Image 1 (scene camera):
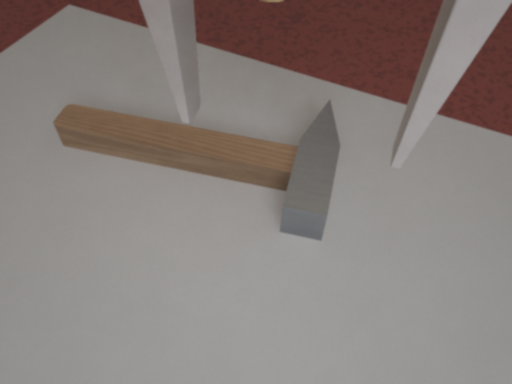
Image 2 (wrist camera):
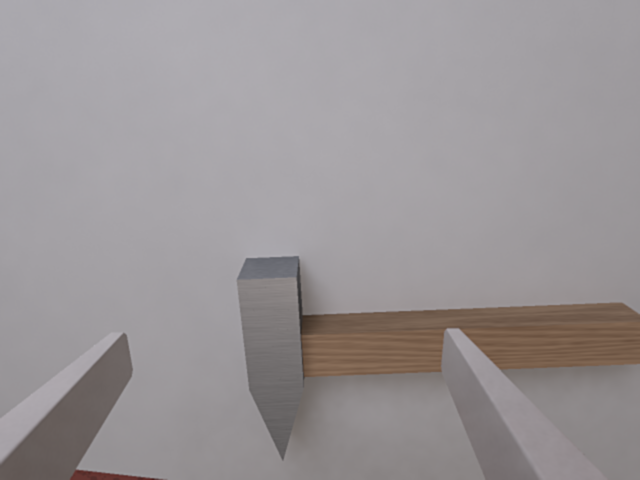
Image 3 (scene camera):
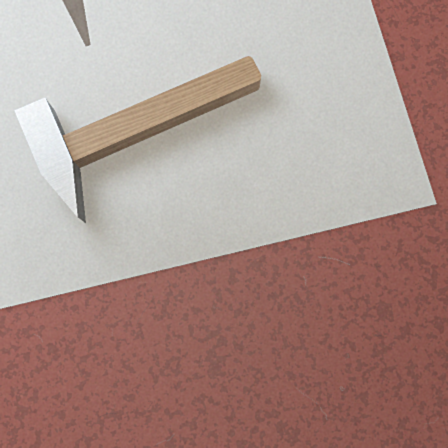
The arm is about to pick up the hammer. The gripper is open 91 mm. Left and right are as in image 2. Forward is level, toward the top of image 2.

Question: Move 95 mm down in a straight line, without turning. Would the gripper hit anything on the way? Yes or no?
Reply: Yes
